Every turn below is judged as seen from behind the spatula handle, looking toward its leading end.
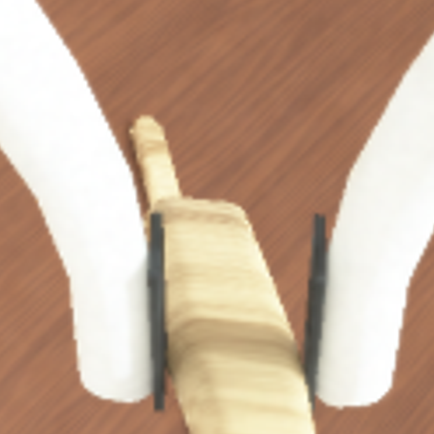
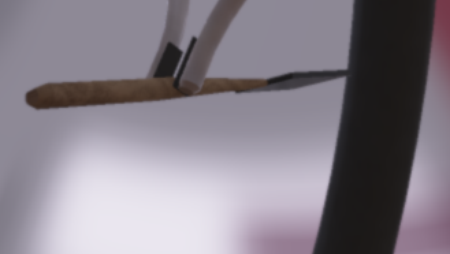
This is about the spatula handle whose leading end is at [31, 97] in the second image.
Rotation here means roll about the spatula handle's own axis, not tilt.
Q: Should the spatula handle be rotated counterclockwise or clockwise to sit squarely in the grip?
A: counterclockwise
